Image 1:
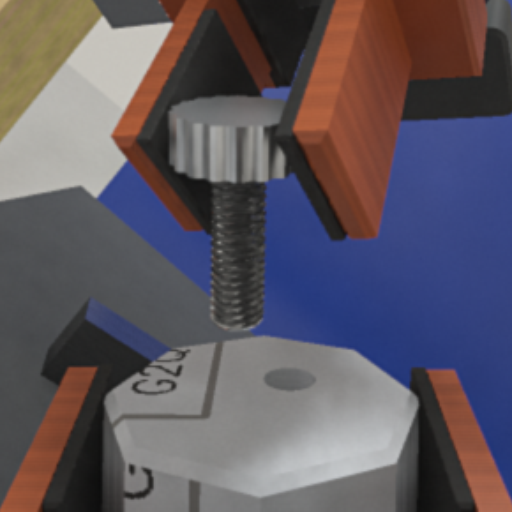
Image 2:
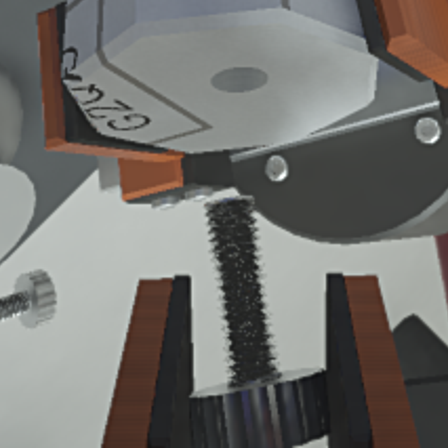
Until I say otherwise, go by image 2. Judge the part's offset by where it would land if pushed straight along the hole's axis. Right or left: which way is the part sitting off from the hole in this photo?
left

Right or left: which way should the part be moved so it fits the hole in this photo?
right

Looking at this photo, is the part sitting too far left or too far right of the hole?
It's sitting too far left.

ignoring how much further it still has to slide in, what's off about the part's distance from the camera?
it's too far

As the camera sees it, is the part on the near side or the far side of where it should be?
the far side

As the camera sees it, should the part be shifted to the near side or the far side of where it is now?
the near side

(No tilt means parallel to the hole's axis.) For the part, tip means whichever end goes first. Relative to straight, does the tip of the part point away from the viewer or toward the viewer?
toward

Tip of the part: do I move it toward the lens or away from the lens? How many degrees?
Away from the lens, 10°

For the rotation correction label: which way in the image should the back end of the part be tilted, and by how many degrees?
Left, 5°

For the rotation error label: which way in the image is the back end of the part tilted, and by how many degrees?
Right, 5°
